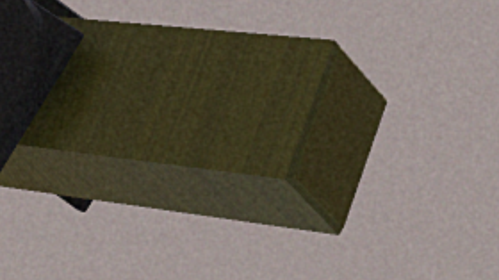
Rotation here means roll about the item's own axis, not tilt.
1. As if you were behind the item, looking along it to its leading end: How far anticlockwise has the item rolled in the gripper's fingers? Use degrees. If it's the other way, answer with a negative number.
+12
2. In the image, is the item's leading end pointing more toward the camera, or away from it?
Toward
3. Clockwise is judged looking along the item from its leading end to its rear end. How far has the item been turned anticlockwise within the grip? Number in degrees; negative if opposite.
-12
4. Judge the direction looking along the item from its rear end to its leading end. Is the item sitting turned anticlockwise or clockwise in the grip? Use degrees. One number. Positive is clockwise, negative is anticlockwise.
-12
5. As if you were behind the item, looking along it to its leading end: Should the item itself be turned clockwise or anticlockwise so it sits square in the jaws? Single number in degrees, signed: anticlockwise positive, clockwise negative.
-12
